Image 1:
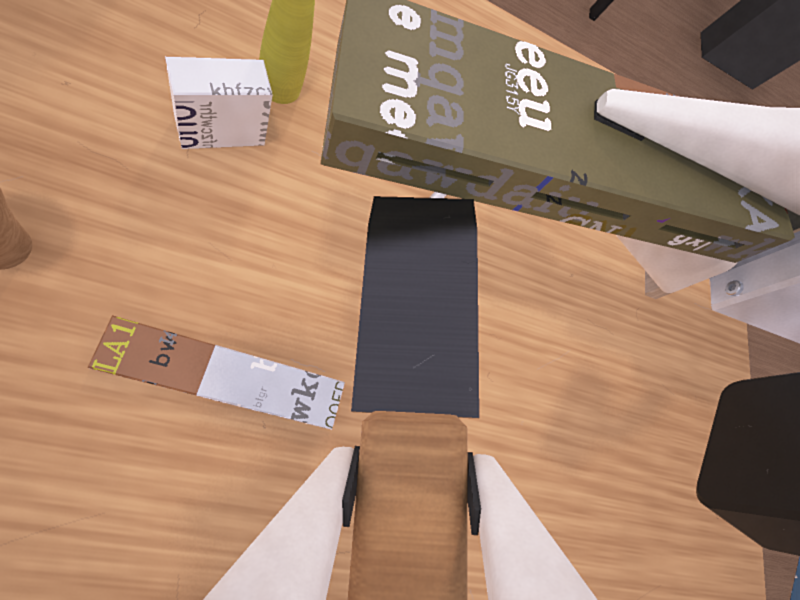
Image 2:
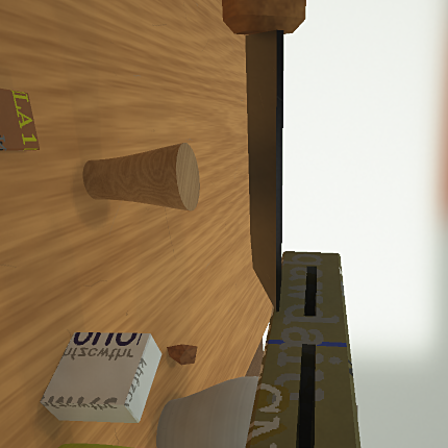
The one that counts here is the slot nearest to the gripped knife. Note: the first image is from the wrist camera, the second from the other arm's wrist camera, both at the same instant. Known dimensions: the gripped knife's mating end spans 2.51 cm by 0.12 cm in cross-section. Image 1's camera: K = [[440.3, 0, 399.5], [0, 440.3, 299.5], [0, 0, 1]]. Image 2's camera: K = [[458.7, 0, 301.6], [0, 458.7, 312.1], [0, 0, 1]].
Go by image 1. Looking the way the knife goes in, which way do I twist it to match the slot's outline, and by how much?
Clockwise, 19°
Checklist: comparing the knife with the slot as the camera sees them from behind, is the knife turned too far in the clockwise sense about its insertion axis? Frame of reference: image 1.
No
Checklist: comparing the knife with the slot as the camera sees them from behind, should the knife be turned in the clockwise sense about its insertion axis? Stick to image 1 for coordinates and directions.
Yes
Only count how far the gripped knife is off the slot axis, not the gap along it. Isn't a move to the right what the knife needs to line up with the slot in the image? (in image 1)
Yes
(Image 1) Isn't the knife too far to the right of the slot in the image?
No
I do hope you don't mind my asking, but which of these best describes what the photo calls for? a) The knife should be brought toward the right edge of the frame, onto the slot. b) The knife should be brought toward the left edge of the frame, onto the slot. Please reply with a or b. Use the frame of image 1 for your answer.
a
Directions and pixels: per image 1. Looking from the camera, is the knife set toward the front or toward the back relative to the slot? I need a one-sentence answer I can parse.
It is set toward the back.
